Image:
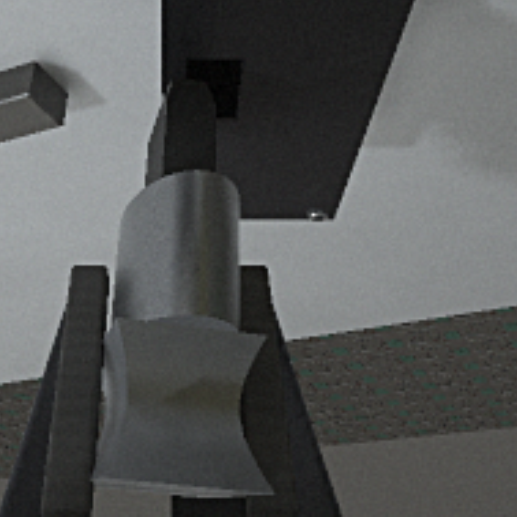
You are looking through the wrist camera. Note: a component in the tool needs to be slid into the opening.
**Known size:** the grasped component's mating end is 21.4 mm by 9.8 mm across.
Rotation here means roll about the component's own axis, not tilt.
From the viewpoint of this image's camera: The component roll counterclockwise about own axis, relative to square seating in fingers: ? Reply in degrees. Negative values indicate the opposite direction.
-11
